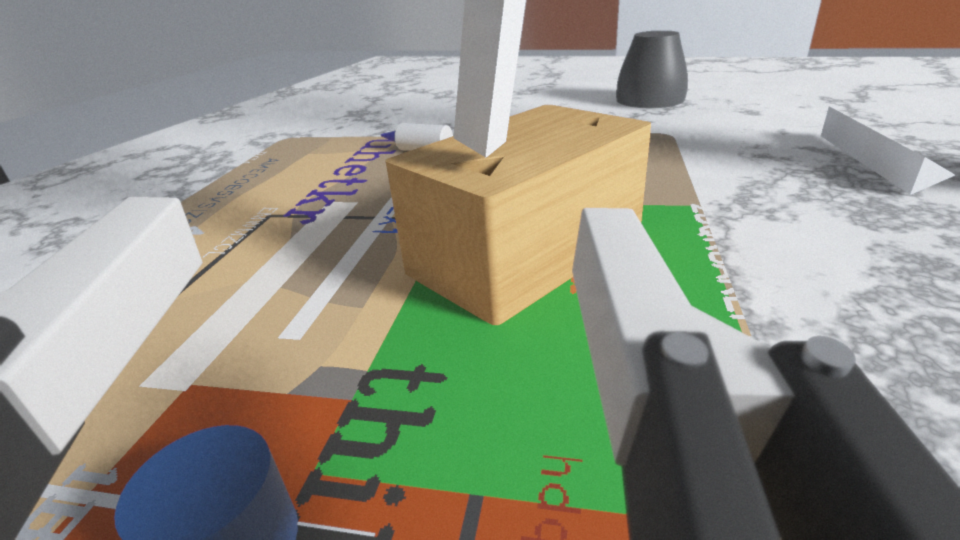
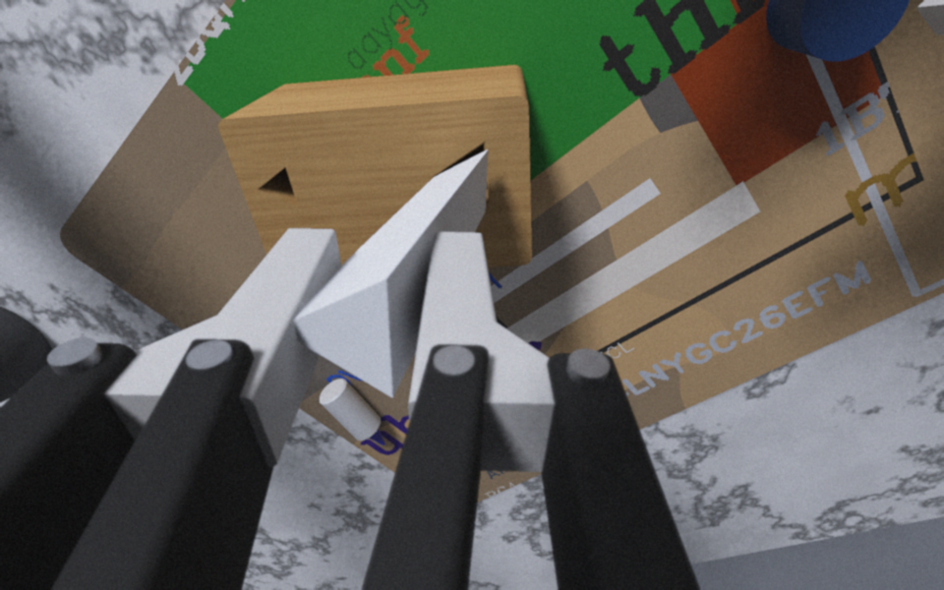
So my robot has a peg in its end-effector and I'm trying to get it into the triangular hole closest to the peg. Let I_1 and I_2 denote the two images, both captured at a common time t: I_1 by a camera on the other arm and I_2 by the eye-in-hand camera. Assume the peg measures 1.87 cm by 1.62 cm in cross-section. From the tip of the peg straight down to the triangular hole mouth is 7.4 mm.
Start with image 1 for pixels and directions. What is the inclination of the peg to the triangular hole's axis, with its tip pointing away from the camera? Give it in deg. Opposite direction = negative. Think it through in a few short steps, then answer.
Tip at (481, 145)
30 mm back along its center line: (492, 52)
If it were straight, that would be at (474, 51)
The difference has a component of 0.7 px nearer to the camera
At about 0.54 px/mm, that's 0.7 / 0.54 = 1.3 mm
Its rear end leans asin(1.3 / 30) = 2° that way, so its tip points further from the camera
=> 2

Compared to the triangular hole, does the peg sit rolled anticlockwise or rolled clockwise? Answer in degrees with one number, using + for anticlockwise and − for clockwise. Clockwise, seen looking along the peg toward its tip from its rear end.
-6

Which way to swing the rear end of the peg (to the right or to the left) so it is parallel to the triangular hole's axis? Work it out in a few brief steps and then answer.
Tip at (481, 145)
30 mm back along its center line: (492, 52)
If it were straight, that would be at (474, 51)
The difference has a component of 17.1 px to the right
At about 3.21 px/mm, that's 17.1 / 3.21 = 5.3 mm
Its rear end leans asin(5.3 / 30) = 10° that way, so its tip points to the left
=> left

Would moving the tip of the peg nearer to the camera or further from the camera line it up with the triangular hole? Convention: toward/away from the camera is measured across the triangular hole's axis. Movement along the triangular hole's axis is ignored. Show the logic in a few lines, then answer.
Image 1: tip at (481, 145), triangular hole at (481, 164)
Image 2: tip at (469, 179), triangular hole at (468, 175)
Let g be the gap along the axis, d the offset away from image 1's camera, and s the offset to the right in image 1
s ≈ 0.4 mm
In image 1 it looks 6.4 mm out along the axis: 0.94 g + 0.34 d = 6.4
In image 2 it looks 1.3 mm out along the axis: 0.36 g + 0.82 d - 0.44 s = 1.3
Solving: g = 7.3 mm, d = -1.4 mm
=> further

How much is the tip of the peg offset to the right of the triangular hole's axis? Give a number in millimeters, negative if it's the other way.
0.4
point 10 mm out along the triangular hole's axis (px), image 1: (479, 136)
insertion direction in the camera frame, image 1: [0.07, 0.85, 0.52]
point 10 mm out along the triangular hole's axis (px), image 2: (466, 187)
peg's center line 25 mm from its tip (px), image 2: (452, 202)
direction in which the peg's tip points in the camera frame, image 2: [0.16, -0.44, 0.88]
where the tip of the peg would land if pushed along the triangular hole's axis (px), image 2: (470, 170)
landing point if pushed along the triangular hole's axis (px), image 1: (483, 165)

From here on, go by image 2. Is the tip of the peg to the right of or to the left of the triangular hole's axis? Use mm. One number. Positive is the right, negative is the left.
0.3
